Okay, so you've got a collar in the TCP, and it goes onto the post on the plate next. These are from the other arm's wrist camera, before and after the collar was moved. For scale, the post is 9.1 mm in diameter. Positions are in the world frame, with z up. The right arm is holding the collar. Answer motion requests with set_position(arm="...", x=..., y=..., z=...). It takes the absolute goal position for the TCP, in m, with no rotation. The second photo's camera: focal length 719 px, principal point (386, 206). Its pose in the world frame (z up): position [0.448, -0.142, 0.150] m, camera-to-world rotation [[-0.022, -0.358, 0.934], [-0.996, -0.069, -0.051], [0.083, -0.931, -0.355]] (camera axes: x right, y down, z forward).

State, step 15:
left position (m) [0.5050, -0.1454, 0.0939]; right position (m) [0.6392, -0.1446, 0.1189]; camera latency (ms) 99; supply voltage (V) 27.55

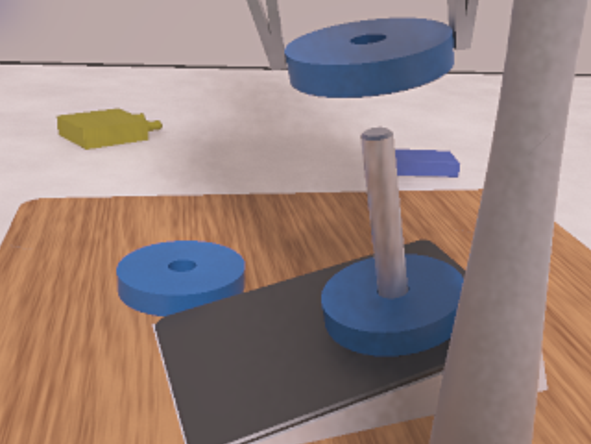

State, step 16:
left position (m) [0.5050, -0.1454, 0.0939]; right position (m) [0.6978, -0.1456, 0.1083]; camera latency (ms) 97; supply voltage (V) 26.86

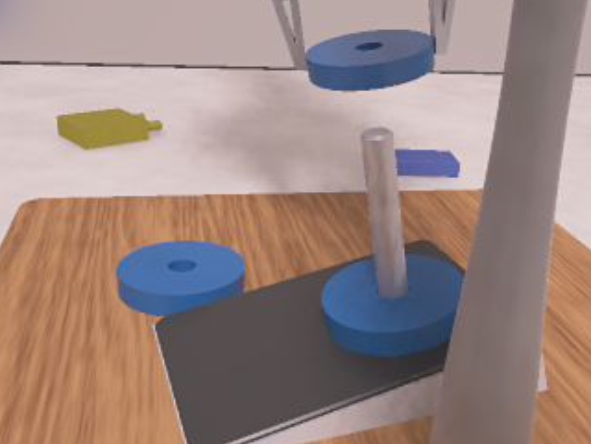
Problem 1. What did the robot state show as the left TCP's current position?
[0.5050, -0.1454, 0.0939]
